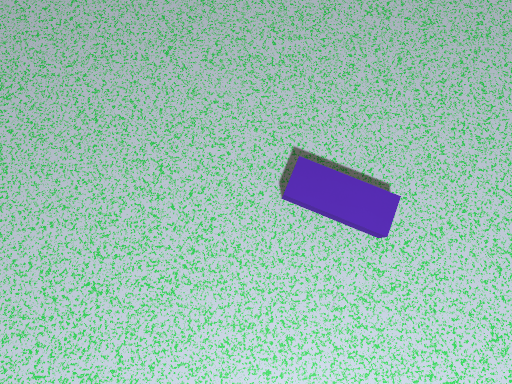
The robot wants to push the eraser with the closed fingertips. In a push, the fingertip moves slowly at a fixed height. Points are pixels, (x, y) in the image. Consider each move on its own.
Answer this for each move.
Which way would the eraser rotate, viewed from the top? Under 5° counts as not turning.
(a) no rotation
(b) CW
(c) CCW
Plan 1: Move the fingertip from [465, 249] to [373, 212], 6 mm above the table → a
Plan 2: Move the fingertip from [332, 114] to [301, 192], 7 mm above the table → c
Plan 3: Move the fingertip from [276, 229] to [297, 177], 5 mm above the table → b
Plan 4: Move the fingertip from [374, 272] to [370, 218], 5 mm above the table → c
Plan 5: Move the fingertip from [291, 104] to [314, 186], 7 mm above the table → c
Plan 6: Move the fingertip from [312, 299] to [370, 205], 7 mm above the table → c
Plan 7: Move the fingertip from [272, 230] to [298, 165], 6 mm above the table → b
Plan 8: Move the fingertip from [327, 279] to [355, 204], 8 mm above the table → c
